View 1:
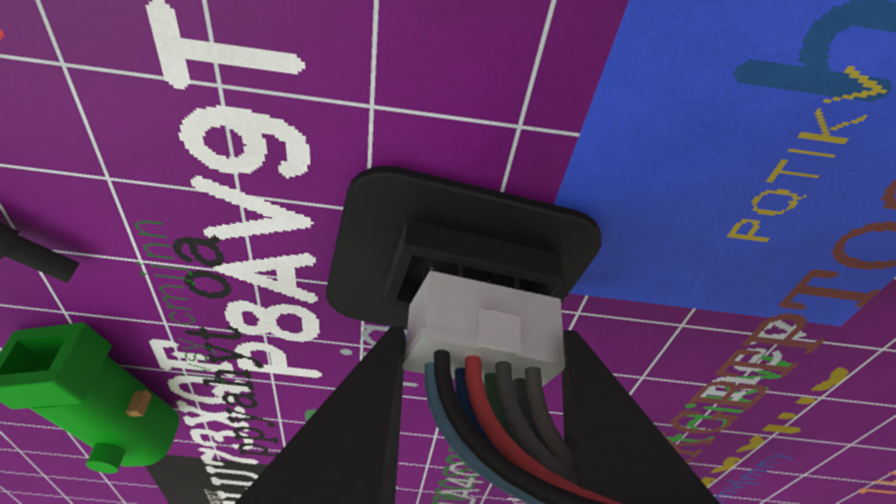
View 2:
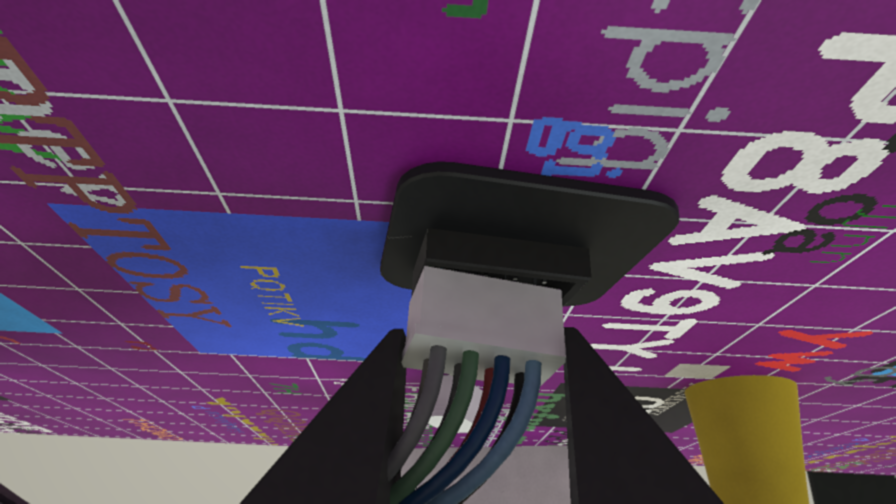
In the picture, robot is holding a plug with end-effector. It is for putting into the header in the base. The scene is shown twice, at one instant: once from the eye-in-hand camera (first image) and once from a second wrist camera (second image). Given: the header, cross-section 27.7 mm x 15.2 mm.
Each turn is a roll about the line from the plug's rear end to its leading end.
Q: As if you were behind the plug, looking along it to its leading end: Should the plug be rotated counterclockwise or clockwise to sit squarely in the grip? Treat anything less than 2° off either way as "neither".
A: counterclockwise

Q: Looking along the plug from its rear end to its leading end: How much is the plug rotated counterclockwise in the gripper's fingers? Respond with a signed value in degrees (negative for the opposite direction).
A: -21

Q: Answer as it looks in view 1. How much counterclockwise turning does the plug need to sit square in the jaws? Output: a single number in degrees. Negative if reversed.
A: 21

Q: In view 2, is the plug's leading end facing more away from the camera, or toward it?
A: away
